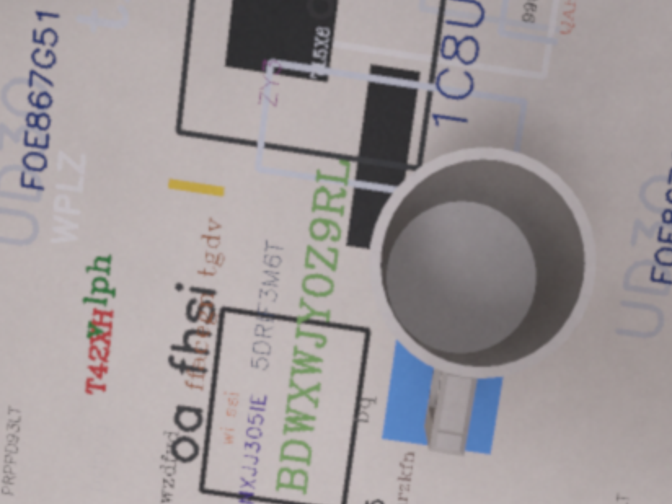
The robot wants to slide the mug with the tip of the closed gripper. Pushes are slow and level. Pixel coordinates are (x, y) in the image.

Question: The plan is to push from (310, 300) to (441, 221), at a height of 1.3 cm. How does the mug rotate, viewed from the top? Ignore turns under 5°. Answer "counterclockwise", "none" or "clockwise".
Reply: clockwise
